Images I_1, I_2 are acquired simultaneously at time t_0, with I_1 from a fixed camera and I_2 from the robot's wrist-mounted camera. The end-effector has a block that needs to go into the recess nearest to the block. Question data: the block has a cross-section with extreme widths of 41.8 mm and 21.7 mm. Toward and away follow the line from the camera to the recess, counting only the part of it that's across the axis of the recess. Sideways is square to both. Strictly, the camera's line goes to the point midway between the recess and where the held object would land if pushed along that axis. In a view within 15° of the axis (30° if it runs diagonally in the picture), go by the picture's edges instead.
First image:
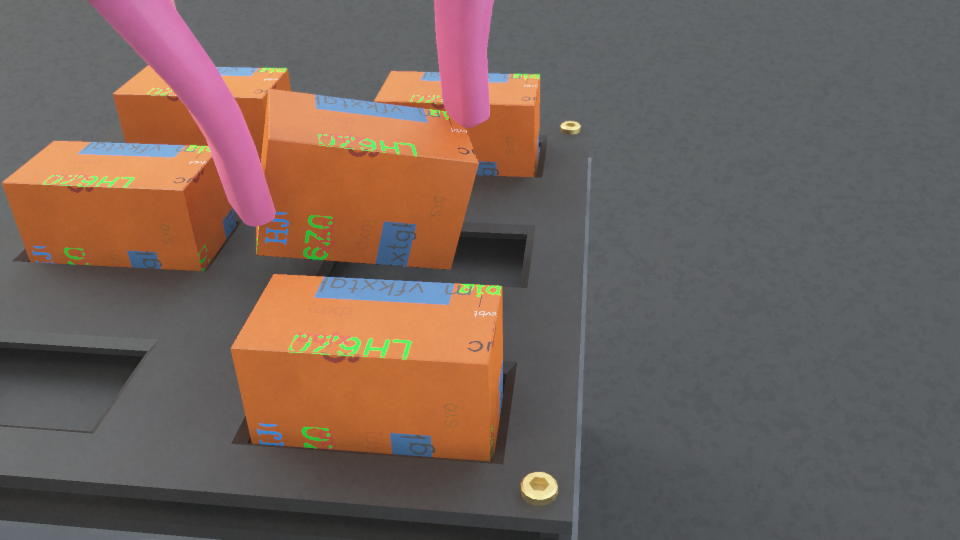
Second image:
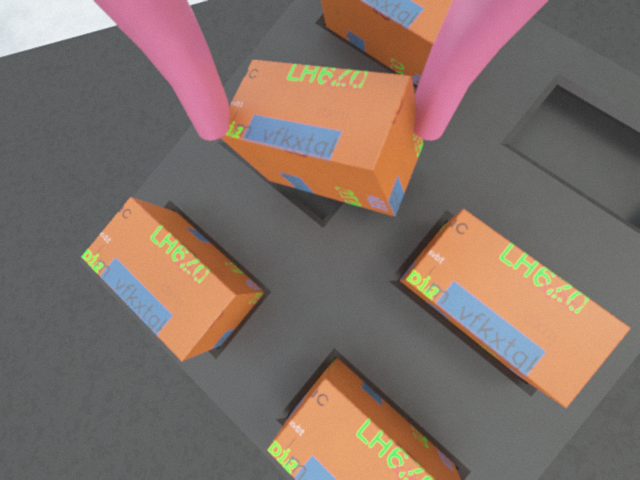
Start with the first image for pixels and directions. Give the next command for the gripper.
Tilt the block's rear end 14 deg left and 4 deg away from the camera, pivoting on its leading end. Twist it 18 deg clockwise, as seen from its rear end. Move the block 17 mm right. Then slide it straight in.

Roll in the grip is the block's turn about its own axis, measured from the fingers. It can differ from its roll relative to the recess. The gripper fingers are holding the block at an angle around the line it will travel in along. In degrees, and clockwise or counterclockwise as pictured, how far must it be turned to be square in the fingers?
24 degrees, counterclockwise

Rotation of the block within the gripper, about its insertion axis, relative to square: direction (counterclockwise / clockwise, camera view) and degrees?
clockwise, 24°
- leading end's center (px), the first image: (352, 234)
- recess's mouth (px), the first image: (430, 250)
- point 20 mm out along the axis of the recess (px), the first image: (425, 171)
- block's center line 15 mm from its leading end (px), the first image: (362, 177)
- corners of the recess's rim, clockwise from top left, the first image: (351, 221), (527, 228), (519, 282), (326, 272)
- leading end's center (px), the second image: (340, 164)
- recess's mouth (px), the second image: (294, 151)
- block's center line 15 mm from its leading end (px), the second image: (323, 136)
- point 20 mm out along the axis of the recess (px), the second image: (276, 123)
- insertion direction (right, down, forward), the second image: [0.16, 0.14, 0.98]
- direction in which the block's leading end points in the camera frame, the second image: [0.35, 0.30, 0.89]
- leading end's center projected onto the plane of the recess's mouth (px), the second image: (342, 170)
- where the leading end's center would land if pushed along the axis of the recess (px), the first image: (355, 256)

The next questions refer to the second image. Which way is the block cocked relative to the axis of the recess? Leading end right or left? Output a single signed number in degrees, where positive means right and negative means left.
6

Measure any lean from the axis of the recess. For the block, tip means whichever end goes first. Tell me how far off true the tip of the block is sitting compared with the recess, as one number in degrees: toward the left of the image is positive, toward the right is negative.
-6°
